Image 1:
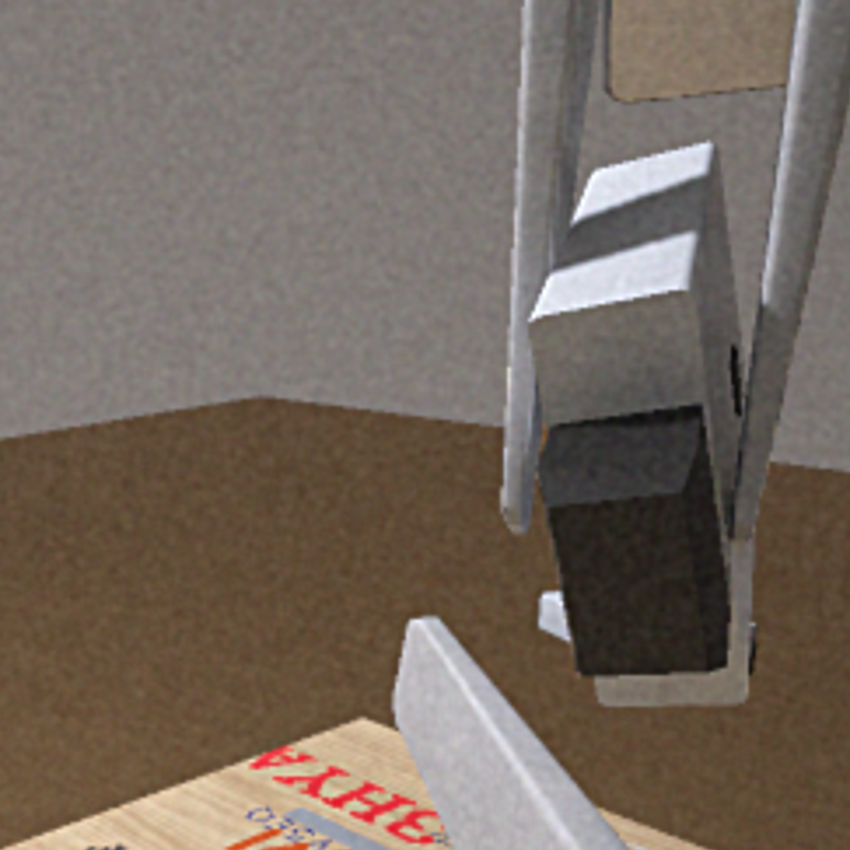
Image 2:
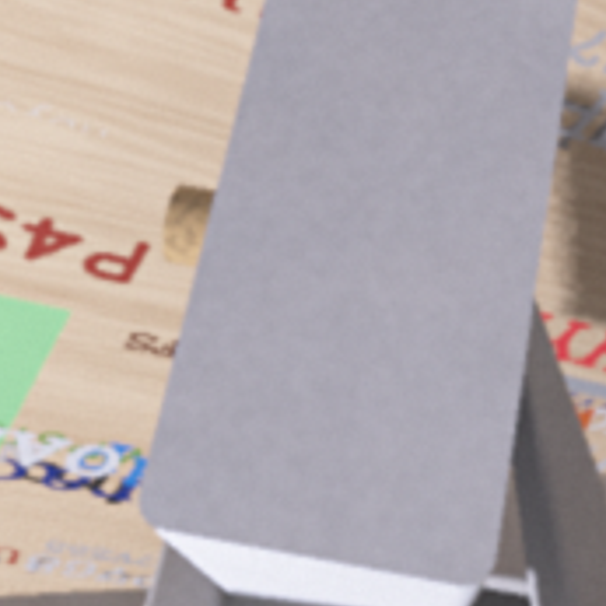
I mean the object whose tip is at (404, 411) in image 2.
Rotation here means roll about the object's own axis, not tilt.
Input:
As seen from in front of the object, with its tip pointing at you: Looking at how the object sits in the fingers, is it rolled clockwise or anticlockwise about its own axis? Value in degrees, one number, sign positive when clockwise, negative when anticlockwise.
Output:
-12

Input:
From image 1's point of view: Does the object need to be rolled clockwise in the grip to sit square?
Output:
Yes

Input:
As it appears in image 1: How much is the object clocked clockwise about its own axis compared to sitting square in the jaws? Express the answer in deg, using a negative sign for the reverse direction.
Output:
-12

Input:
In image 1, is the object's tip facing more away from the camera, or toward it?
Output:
Toward

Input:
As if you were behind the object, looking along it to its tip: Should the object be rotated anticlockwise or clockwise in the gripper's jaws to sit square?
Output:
Anticlockwise
